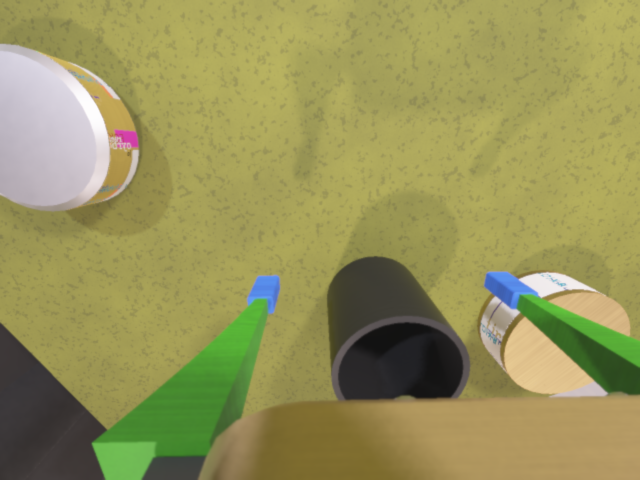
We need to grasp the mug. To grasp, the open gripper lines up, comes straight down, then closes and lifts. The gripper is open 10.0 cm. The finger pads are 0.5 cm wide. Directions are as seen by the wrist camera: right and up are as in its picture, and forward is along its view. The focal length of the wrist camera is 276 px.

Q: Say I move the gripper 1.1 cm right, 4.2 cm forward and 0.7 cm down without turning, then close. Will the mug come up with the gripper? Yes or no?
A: No
